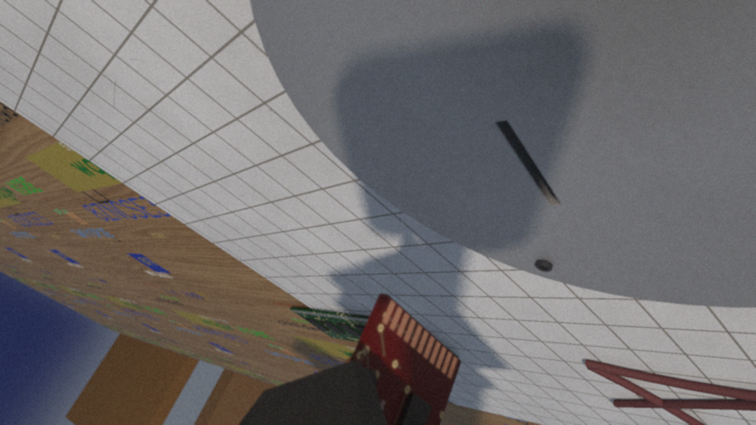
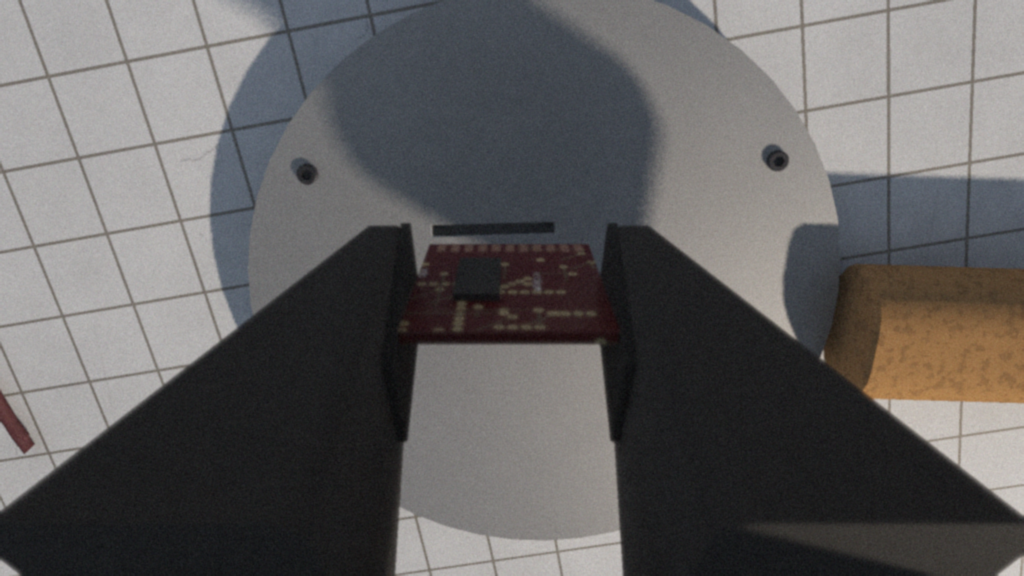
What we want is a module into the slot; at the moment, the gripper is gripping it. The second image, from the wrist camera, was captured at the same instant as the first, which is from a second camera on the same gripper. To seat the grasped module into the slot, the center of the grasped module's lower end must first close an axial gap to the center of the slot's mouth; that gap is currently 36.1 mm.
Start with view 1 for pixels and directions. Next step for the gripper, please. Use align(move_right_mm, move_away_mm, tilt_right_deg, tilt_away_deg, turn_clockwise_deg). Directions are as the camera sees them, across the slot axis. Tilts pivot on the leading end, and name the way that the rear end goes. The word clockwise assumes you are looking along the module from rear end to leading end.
align(7.5, -1.5, 0, 0, -2)
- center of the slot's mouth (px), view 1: [529, 166]
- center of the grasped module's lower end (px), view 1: [423, 328]
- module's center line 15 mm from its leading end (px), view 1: [388, 419]
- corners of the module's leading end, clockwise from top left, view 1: [379, 292], [387, 293], [461, 360], [454, 358]
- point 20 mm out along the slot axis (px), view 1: [498, 257]
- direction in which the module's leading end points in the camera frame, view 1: [0.39, -0.81, 0.44]
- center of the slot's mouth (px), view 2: [493, 229]
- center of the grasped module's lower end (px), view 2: [509, 248]
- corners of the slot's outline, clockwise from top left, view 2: [431, 225], [554, 222], [554, 233], [432, 236]
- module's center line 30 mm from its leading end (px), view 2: [508, 327]
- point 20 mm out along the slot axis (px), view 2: [490, 260]
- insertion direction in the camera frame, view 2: [0.00, -0.33, 0.94]
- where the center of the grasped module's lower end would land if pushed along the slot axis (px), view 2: [509, 195]
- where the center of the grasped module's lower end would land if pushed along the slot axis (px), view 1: [489, 157]

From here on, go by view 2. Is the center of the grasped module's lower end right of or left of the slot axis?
right
